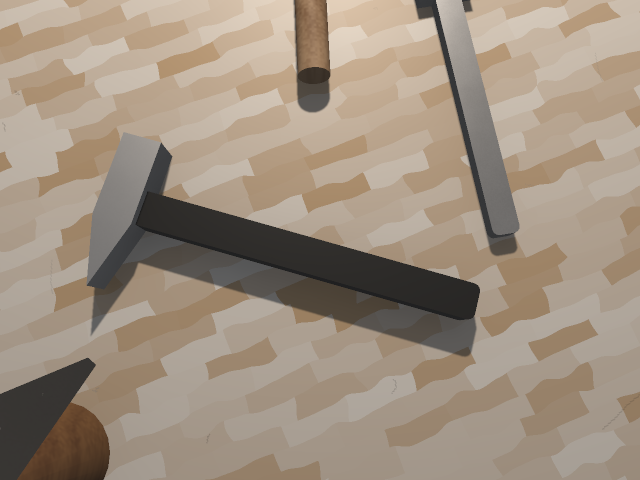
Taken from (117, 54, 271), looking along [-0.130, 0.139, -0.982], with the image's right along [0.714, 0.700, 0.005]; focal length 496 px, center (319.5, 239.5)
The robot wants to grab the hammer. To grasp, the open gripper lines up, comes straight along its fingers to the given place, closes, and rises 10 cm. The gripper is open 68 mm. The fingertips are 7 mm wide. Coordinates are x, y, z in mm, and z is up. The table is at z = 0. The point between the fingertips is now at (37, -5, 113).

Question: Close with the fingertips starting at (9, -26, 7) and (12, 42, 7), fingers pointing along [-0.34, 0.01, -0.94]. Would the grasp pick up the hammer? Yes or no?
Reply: No
